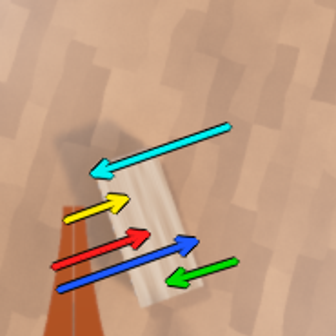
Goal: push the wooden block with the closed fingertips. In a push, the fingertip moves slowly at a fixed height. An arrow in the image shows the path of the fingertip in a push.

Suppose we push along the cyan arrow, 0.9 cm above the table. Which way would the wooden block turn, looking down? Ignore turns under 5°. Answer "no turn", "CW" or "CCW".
CCW
